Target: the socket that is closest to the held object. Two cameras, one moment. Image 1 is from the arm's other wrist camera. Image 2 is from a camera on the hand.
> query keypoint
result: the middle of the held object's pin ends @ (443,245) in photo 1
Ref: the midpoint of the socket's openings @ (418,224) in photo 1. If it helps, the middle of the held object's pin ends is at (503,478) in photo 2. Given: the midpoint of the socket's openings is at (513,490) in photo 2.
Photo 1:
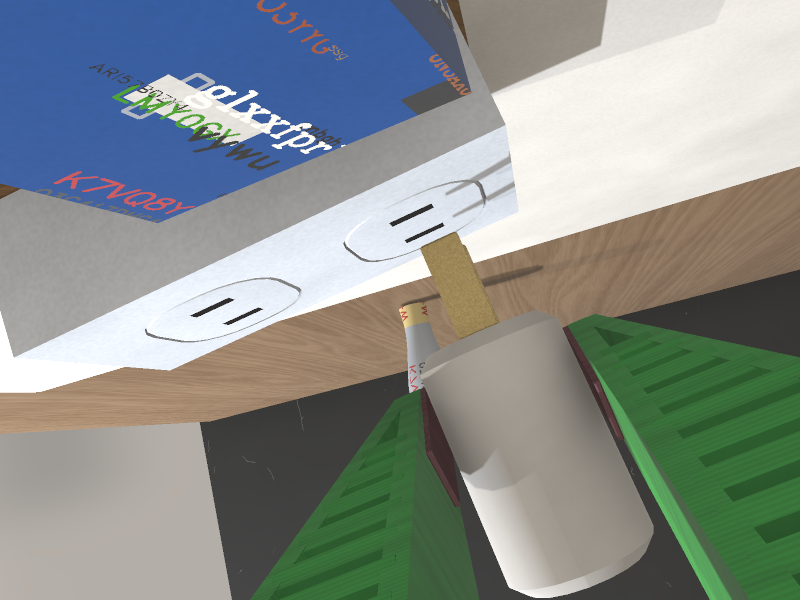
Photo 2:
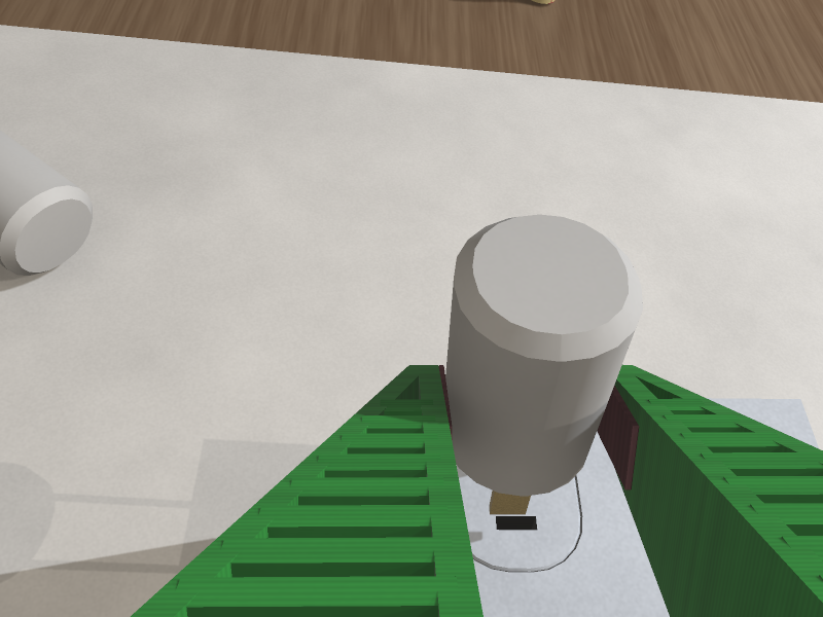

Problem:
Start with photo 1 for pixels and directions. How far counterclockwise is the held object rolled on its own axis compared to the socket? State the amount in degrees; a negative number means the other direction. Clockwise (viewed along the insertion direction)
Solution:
0.9

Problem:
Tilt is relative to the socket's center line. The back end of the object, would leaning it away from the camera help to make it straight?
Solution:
No

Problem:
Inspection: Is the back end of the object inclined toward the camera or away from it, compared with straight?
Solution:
The back end is inclined 2.8° away from the camera.
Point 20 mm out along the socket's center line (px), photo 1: (465,333)
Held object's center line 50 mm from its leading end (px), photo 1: (571,535)
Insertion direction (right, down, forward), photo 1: [-0.38, -0.90, 0.22]
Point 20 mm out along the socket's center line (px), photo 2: (527,439)
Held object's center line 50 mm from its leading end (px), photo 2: (543,296)
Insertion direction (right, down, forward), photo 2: [-0.01, 0.62, 0.78]
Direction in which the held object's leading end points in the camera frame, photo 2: [-0.01, 0.66, 0.75]
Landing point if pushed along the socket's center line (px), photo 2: (500,490)
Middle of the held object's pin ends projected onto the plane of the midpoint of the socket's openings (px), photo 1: (431,218)

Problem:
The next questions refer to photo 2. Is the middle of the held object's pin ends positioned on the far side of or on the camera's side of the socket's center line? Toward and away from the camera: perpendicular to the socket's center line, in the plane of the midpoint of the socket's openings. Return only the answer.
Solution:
Camera's side

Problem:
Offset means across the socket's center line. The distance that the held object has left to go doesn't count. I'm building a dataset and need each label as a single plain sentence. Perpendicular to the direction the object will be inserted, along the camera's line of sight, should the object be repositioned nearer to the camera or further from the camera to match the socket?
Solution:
It should be repositioned further from the camera.
